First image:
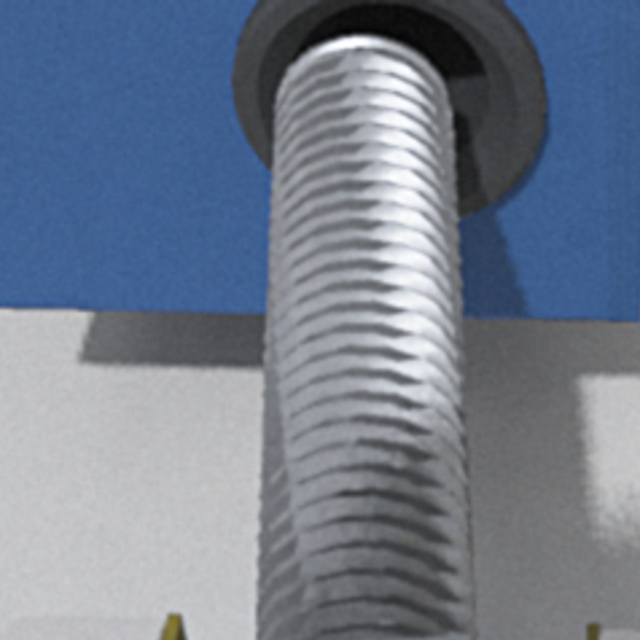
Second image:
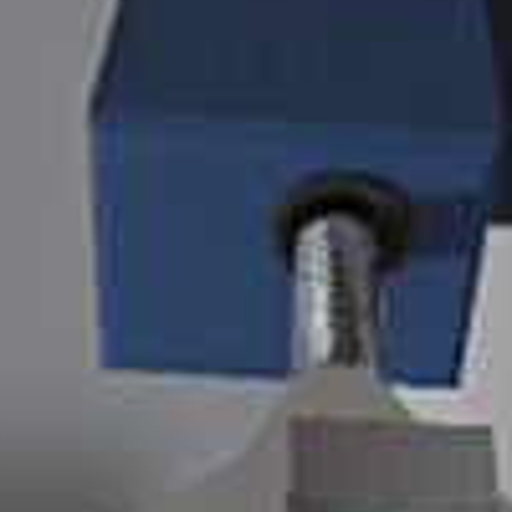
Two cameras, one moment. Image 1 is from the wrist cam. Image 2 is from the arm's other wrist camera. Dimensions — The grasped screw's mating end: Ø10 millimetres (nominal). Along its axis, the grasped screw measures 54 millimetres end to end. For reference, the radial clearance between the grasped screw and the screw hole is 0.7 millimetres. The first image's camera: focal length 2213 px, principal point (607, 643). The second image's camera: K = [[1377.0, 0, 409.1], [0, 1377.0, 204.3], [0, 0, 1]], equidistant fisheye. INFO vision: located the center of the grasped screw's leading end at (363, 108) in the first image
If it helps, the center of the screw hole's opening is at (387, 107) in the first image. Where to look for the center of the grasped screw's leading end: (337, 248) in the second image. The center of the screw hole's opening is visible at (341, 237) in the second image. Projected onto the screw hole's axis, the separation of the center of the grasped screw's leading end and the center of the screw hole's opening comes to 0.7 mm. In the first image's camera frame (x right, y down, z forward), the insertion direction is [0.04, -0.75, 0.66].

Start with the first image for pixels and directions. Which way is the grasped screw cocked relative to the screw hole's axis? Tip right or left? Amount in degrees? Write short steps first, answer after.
Tip at (363, 108)
30 mm back along its center line: (365, 481)
If it were straight, that would be at (290, 483)
The difference has a component of 74.0 px right
At about 21.45 px/mm, that's 74.0 / 21.45 = 3.4 mm
Its back end leans asin(3.4 / 30) = 7° that way, so its tip points left
Final answer: left, 7 degrees
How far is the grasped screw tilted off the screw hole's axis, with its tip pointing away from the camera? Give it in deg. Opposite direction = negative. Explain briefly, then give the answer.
Tip at (363, 108)
30 mm back along its center line: (365, 481)
If it were straight, that would be at (290, 483)
The difference has a component of 13.1 px towards the camera
At about 14.95 px/mm, that's 13.1 / 14.95 = 0.9 mm
Its back end leans asin(0.9 / 30) = 2° that way, so its tip points away from the camera
Final answer: +2
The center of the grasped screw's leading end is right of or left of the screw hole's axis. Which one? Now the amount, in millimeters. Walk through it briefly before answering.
Tip at (363, 108), screw hole at (387, 107)
Gap along the axis ≈ 0.7 mm
Pushed straight in, it lands at (365, 100)
Its miss has a component of 23.2 px left
Scale that way ≈ 17.97 px/mm
Offset = 23.2 / 17.97 = 1.3 mm
Final answer: left, 1.3 mm
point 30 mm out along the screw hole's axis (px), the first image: (318, 479)
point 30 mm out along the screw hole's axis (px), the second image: (340, 417)
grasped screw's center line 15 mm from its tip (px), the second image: (337, 320)
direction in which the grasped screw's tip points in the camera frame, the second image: [-0.04, -0.52, 0.86]
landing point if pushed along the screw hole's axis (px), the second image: (337, 244)
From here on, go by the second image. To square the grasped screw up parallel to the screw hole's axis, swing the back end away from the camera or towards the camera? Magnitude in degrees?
away, 7 degrees
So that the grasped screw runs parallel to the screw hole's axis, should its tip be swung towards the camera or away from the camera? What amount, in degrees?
towards, 7 degrees
